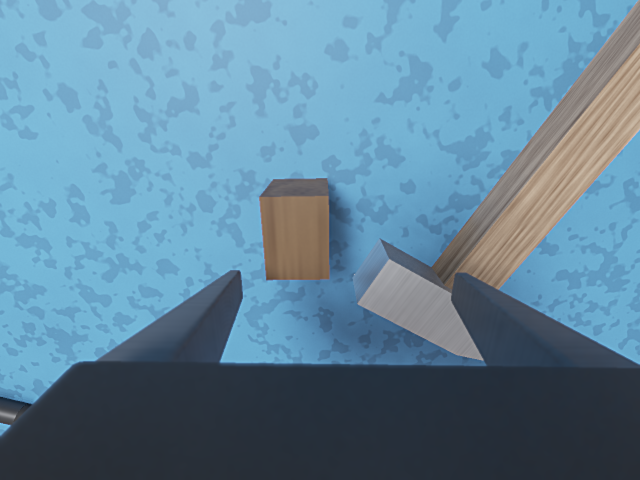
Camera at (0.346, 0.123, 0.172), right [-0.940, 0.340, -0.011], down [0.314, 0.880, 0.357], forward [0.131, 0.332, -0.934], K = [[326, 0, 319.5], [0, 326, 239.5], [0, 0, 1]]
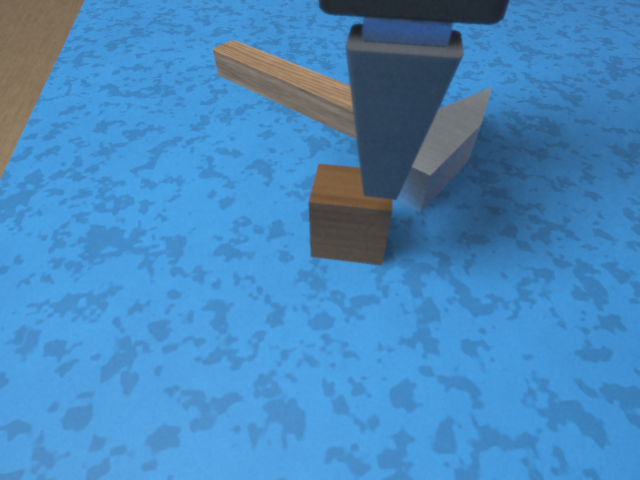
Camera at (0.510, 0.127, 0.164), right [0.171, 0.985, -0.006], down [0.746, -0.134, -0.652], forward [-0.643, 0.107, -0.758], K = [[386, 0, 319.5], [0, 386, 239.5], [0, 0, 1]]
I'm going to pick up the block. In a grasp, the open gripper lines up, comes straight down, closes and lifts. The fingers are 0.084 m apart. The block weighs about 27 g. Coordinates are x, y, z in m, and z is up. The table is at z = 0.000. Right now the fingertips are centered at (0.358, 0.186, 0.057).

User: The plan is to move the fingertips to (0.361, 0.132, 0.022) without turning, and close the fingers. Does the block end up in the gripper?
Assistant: No
